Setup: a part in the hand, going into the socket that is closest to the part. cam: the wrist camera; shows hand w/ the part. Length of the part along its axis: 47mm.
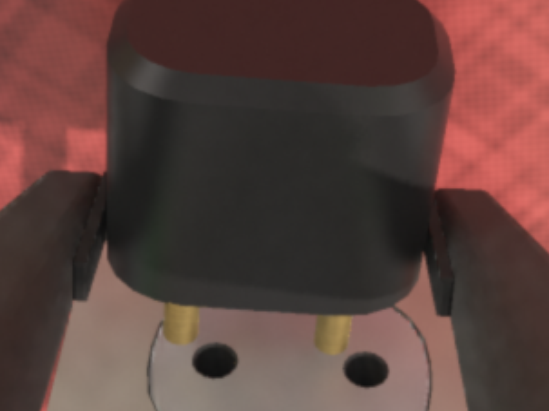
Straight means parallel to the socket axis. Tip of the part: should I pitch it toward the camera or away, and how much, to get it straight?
Away, 4°
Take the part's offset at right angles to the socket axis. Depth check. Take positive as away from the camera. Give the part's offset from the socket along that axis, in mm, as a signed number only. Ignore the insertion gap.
+2
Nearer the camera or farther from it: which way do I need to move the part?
Nearer the camera.
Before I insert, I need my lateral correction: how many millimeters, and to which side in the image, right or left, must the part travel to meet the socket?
5 mm, right
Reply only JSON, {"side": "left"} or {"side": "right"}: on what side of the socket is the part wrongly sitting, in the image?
{"side": "left"}
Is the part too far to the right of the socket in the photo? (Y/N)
N
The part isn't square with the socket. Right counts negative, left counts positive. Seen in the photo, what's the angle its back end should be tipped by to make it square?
2°
